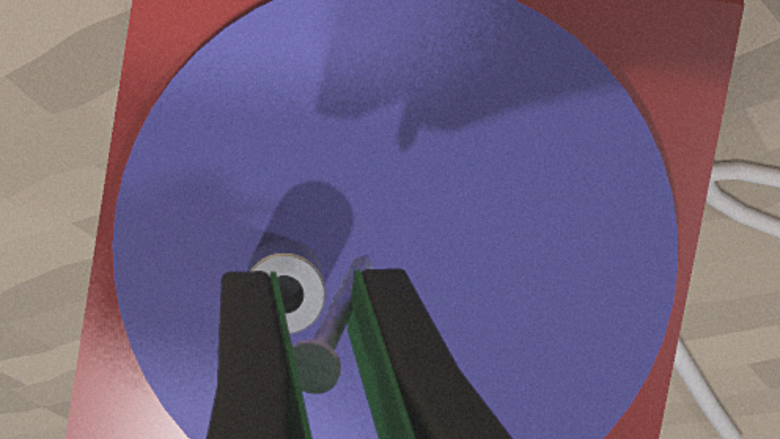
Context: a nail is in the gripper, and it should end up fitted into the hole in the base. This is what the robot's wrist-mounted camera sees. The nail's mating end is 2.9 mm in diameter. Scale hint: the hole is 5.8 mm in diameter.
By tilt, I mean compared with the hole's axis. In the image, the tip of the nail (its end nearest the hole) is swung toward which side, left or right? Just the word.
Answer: right

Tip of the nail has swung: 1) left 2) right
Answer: 2

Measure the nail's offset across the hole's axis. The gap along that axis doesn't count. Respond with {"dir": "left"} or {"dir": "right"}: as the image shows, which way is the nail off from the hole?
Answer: {"dir": "right"}

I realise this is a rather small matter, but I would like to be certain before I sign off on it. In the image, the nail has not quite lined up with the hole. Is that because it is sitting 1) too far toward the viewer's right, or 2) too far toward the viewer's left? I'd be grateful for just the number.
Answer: 1

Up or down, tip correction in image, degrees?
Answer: Down 11°

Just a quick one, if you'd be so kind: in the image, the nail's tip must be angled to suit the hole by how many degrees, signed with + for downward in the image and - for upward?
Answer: +11°

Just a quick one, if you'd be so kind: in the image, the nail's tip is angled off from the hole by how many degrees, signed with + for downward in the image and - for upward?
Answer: -11°

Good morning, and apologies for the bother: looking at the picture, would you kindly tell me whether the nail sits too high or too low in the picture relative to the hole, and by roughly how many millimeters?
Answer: Too high, by 6.9 mm

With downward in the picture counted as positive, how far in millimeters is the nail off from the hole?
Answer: -6.9 mm
